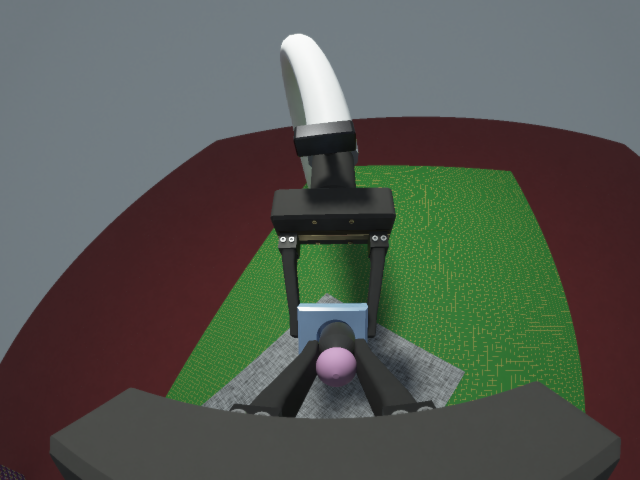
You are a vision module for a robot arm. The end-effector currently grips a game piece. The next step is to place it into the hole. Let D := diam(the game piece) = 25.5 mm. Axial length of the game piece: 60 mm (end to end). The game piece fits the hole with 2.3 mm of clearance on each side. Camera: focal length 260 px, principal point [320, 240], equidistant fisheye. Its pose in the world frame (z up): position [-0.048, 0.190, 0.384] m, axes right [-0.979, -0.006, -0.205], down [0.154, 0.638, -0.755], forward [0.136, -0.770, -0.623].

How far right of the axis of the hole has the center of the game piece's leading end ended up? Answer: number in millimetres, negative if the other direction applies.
+1.8
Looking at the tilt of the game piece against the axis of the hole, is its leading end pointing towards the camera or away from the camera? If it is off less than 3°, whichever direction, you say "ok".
ok
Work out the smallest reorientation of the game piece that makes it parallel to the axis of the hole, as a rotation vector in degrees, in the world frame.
[1, 0, 0]
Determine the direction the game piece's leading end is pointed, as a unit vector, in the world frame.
[0.06, -0.75, -0.66]
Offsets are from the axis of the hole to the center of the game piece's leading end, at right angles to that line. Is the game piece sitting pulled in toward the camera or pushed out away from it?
Pulled in toward the camera, 5.5 mm.
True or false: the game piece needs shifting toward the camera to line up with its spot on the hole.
False
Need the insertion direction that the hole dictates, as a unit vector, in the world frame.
[0.07, -0.74, -0.67]
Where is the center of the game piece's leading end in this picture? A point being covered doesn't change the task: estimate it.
[337, 338]
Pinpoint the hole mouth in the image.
[335, 337]
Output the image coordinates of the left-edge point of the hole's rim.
[316, 336]
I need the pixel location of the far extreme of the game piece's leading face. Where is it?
[336, 353]
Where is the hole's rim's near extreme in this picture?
[336, 319]
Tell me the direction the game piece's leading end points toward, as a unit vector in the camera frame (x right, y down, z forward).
[0.08, 0.03, 1.00]
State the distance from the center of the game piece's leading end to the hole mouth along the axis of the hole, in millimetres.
17.5
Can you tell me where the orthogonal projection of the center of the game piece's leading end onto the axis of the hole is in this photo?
[334, 345]
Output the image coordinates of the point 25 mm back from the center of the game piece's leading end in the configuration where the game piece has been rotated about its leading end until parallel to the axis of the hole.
[337, 350]
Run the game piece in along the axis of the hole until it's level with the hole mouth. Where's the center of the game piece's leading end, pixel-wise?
[337, 331]
